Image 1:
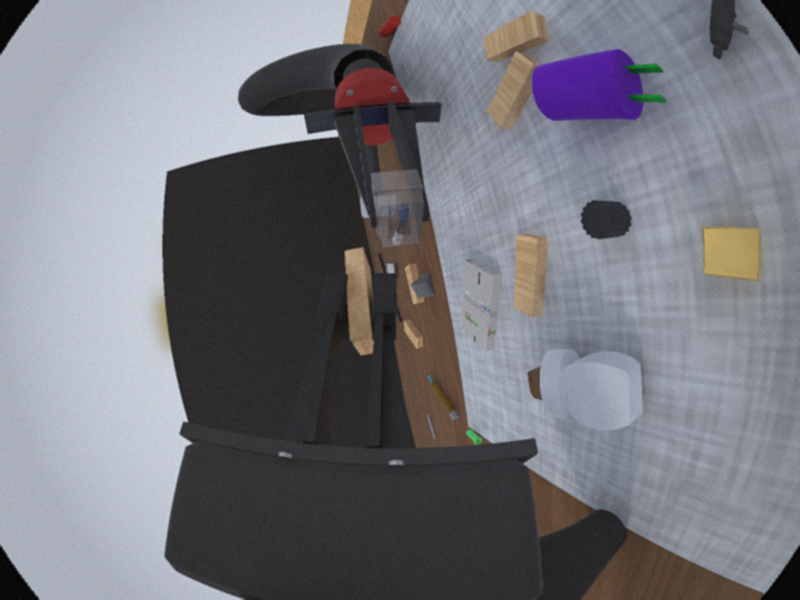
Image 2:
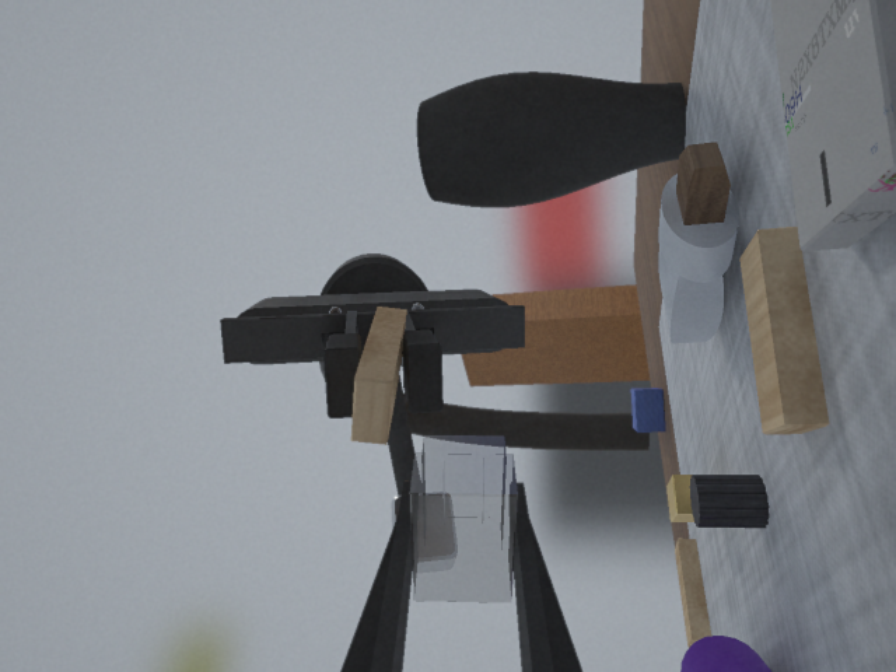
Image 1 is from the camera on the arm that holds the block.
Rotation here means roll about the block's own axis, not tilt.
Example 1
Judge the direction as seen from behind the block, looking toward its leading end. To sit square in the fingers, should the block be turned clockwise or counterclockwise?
clockwise
